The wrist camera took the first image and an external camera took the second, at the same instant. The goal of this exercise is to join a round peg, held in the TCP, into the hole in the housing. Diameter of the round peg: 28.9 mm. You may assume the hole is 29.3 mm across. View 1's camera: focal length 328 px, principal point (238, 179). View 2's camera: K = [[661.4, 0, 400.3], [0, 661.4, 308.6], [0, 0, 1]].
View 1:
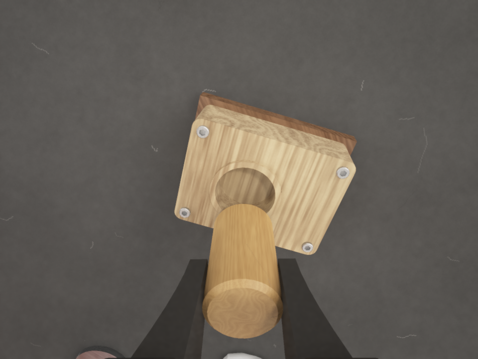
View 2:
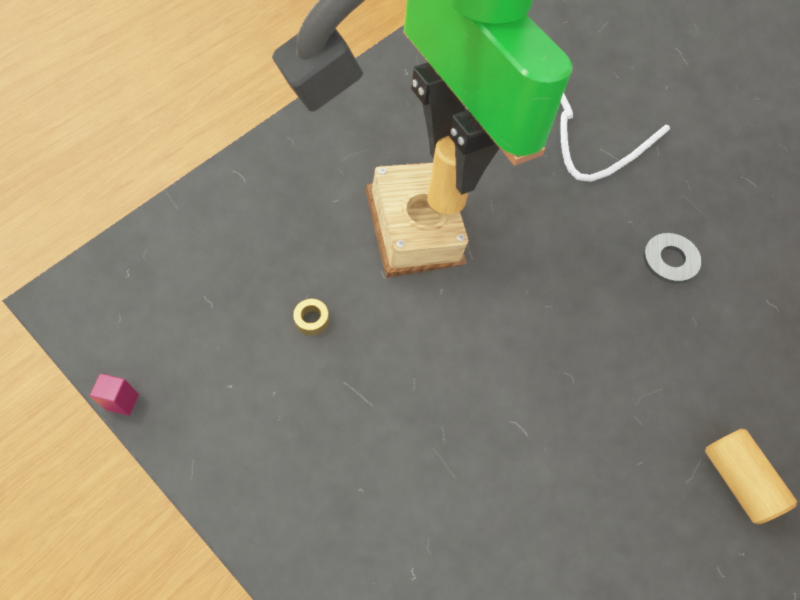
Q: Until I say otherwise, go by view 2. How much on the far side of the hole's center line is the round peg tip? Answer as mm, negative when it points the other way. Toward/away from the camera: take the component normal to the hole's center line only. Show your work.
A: View 2: tip at (446, 201), hole at (425, 209)
View 1: tip at (243, 226), hole at (244, 194)
Let g be the gap along the axis, d the offset away from view 2's camera, and s the offset to the right in view 2
s ≈ 12.5 mm
In view 2 it looks 10.2 mm out along the axis: 0.62 g + 0.79 d - 0.02 s = 10.2
In view 1 it looks 1.9 mm across the axis (right is positive): 0.82 d - 0.57 s = 1.9
Solving: g = 2.8 mm, d = 11.0 mm
=> +11.0

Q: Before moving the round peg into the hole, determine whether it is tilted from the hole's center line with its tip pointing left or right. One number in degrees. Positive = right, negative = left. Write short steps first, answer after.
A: Tip at (446, 201)
30 mm back along its center line: (452, 172)
If it were straight, that would be at (454, 175)
The difference has a component of 3.3 px left
At about 1.42 px/mm, that's 3.3 / 1.42 = 2.3 mm
Its rear end leans asin(2.3 / 30) = 4° that way, so its tip points right
=> +4

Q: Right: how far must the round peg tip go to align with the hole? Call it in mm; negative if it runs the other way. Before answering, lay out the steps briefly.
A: Tip at (446, 201), hole at (425, 209)
Gap along the axis ≈ 3.1 mm
Pushed straight in, it lands at (445, 203)
Its miss has a component of 16.9 px right
Scale that way ≈ 1.34 px/mm
Offset = 16.9 / 1.34 = 12.6 mm
=> -12.6

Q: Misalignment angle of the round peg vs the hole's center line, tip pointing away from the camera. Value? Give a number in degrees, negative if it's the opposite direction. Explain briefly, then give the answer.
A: If it were straight, the round peg would be seen about 39° from end-on
It's seen about 42° from end-on
Its rear end leans 42 - 39 = 3° away from the camera, so its tip points towards the camera
=> -3
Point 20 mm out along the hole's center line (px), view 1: (240, 218)
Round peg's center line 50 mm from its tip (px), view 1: (242, 306)
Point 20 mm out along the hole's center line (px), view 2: (430, 192)
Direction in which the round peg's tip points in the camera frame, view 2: [-0.08, 0.53, 0.84]
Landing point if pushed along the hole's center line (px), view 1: (243, 223)
